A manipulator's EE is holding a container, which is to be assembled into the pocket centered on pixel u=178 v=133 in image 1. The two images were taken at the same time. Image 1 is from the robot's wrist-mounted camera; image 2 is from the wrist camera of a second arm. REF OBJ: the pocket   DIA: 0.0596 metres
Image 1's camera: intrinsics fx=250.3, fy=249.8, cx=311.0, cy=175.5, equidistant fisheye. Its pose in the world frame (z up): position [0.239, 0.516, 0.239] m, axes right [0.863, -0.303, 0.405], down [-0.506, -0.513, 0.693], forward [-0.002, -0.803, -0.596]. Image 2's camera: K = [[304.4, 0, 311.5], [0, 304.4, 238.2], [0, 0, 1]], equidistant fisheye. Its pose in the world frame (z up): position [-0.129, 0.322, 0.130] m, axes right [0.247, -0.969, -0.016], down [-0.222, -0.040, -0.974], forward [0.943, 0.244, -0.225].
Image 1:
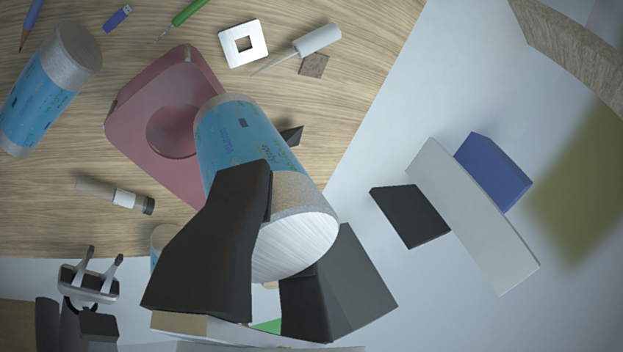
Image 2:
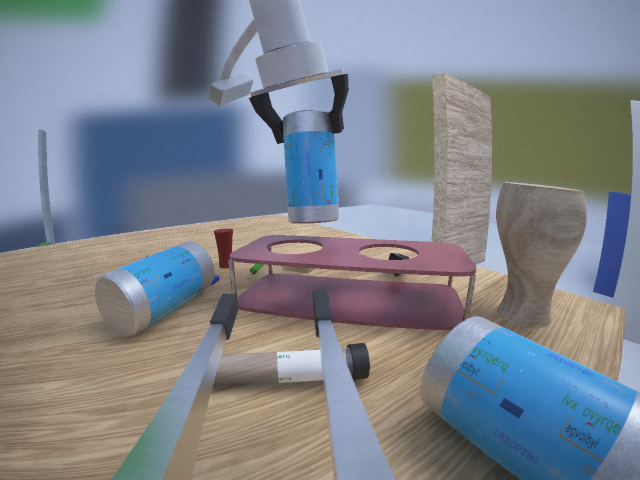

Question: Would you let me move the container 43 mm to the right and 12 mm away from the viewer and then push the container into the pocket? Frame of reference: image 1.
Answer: No. That move goes the wrong way. Tilt the container's rear end 5 degrees away from the viewer, pivoting on its leading end. Move the container 43 mm to the left and 12 mm away from the viewer. Then guide it straight in.
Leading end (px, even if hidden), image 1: (228, 125)
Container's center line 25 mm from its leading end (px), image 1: (235, 141)
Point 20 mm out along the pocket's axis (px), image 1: (178, 147)
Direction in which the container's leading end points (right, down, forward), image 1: [-0.45, -0.62, 0.64]
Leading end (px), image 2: (313, 221)
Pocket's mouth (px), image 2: (294, 246)
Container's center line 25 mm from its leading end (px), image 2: (312, 199)
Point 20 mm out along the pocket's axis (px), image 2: (294, 227)
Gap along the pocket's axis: 19 mm
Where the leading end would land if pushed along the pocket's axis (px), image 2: (314, 237)
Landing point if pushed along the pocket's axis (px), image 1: (225, 113)
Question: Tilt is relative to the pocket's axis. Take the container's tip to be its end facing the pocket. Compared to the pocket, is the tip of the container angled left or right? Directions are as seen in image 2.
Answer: Right.
